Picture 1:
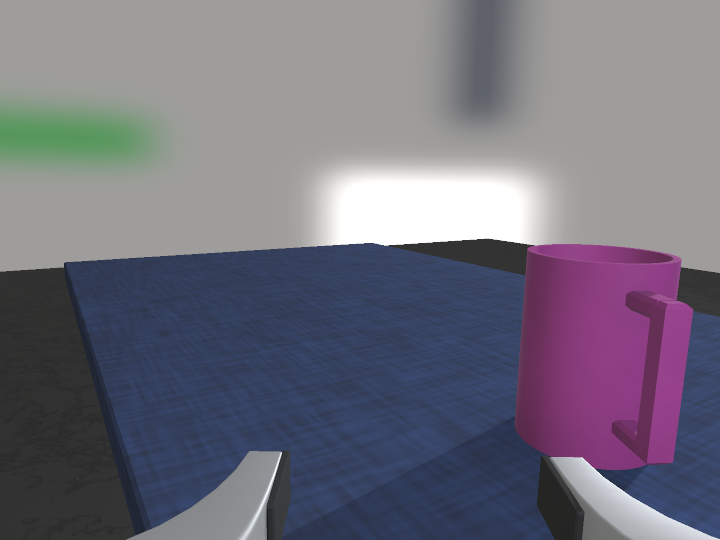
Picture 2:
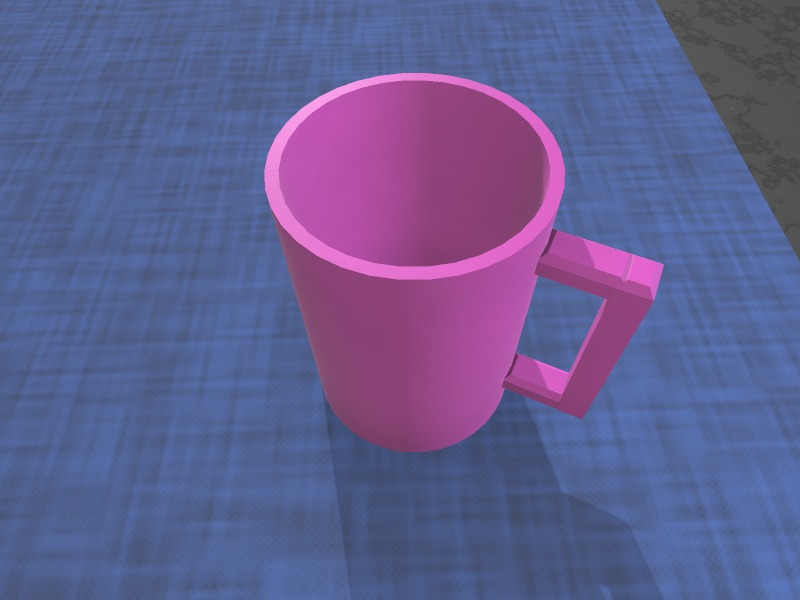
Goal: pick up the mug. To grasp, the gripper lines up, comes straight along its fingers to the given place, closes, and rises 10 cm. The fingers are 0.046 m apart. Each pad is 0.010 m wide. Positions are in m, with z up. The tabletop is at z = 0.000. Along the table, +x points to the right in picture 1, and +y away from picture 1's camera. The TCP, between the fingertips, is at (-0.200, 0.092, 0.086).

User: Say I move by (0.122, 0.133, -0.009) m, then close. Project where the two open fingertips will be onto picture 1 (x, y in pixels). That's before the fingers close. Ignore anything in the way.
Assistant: (607, 327) and (712, 328)

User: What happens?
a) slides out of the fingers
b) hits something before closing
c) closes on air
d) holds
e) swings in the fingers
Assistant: d

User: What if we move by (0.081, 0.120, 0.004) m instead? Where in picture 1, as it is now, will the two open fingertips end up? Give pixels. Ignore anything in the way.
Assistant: (524, 305) and (636, 307)

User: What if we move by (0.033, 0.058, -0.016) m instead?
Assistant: (426, 415) and (579, 418)

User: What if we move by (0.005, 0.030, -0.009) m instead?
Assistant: (325, 438) and (513, 442)

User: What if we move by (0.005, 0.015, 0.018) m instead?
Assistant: (322, 354) and (543, 358)

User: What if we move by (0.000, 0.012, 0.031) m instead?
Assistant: (296, 296) and (530, 300)

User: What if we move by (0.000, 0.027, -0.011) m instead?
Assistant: (305, 454) and (496, 457)
